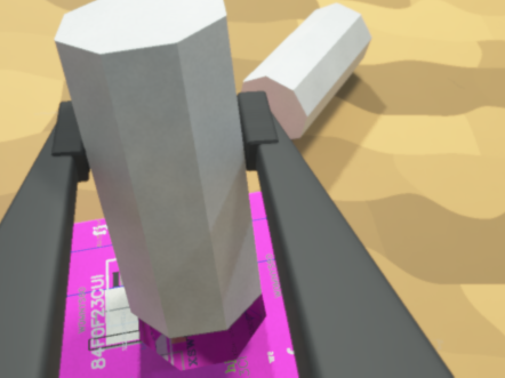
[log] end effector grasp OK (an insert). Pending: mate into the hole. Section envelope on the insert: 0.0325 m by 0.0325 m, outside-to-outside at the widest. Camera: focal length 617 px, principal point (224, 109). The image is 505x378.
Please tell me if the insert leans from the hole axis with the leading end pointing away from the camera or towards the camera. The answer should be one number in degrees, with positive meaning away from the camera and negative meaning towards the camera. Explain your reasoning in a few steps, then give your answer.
Leading end at (195, 282)
50 mm back along its center line: (161, 114)
If it were straight, that would be at (167, 160)
The difference has a component of 52.9 px away from the camera
At about 3.62 px/mm, that's 52.9 / 3.62 = 14.6 mm
Its back end leans asin(14.6 / 50) = 17° that way, so its leading end points towards the camera
Answer: -17
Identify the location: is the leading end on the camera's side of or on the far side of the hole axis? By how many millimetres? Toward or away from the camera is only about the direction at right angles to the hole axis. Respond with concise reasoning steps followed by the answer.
Leading end at (195, 282), hole at (200, 302)
Gap along the axis ≈ 11.3 mm
Pushed straight in, it lands at (200, 302)
Its miss has a component of 0.0 px towards the camera
Scale that way ≈ 3.47 px/mm
Offset = 0.0 / 3.47 = 0.0 mm
Answer: 0.0 mm
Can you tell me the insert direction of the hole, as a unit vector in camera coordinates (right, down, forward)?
[0.08, 0.68, 0.73]
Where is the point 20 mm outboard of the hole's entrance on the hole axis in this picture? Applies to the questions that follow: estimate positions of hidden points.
(191, 265)
